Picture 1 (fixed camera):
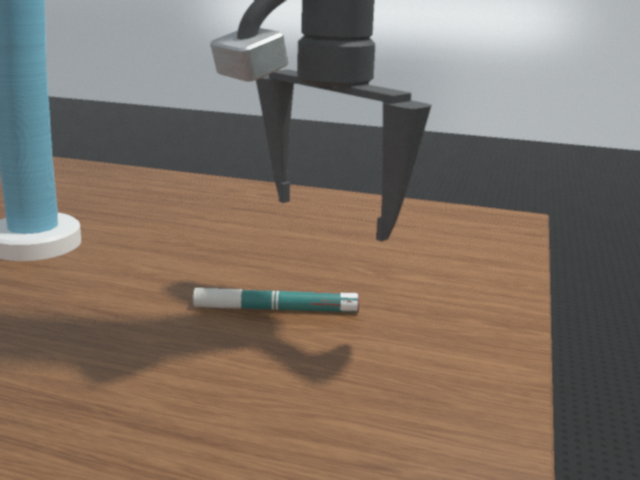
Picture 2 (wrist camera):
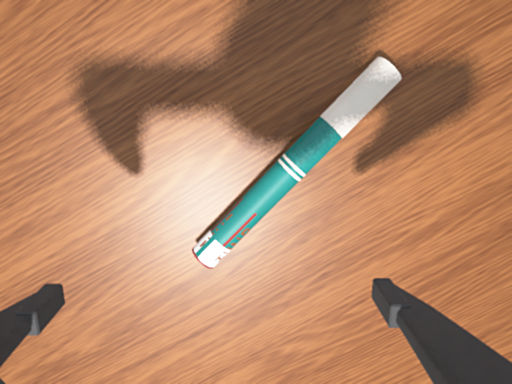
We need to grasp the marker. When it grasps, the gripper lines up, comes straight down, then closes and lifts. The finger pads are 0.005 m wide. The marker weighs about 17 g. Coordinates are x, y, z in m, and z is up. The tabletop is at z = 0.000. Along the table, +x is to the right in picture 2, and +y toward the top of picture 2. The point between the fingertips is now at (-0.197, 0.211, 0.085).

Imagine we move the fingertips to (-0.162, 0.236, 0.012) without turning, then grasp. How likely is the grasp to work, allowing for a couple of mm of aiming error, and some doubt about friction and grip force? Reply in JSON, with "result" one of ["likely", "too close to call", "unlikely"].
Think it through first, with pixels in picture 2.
Open fingertips: (191, 175) and (397, 173)
Their height above the table: 0.012 m
Way in: clear.
The fingers overlap it by 0.004 m from their tips.
They meet a corner or a slope.
That's too steep for friction to hold.
Answer: {"result": "unlikely"}

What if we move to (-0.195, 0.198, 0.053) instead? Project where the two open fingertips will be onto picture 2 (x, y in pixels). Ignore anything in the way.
(106, 283) and (350, 278)

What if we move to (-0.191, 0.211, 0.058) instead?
(107, 259) and (364, 255)

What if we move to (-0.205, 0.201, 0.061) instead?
(74, 285) and (333, 281)

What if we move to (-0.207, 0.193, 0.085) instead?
(42, 339) and (339, 333)

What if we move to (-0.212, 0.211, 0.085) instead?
(20, 294) and (329, 288)
